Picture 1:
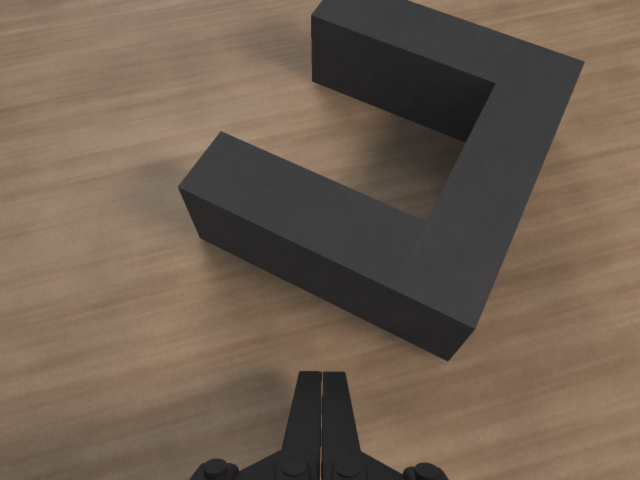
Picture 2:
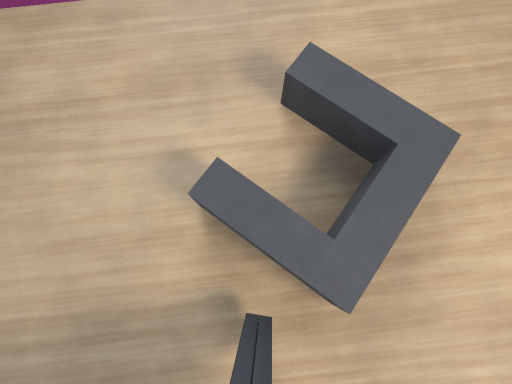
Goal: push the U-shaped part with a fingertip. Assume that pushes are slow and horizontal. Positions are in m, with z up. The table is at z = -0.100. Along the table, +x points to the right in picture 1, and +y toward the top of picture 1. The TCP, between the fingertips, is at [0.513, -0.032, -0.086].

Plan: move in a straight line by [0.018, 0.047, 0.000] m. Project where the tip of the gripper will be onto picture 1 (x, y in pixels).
[376, 257]

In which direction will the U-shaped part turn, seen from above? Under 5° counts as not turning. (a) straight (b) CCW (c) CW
a

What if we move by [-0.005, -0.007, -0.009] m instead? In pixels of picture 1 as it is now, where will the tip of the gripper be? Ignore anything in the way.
[304, 440]

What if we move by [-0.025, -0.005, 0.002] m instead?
[231, 426]

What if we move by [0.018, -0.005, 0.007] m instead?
[390, 422]

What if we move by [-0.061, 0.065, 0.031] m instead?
[109, 154]

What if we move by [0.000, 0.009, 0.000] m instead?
[321, 375]

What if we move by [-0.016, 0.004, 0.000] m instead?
[266, 394]
